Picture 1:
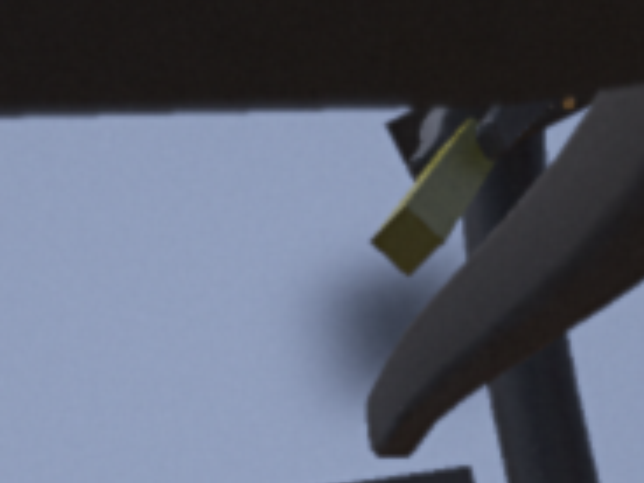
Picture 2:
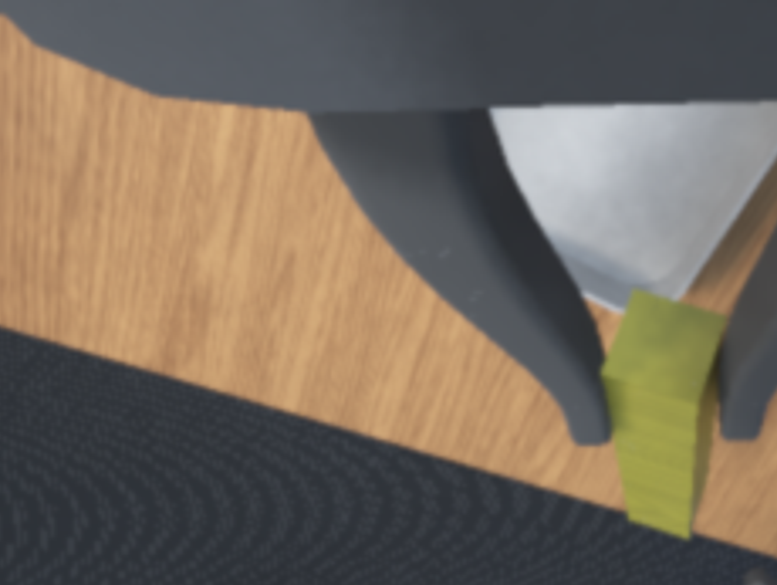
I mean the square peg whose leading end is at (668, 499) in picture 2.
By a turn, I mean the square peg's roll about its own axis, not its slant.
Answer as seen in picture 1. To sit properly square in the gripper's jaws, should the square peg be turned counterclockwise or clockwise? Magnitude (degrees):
Clockwise, 20°
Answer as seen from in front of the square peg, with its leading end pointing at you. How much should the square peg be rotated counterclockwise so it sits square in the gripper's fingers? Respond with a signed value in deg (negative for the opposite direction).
-20
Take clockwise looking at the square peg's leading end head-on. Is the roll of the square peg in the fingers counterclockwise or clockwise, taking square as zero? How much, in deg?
Counterclockwise, 20°
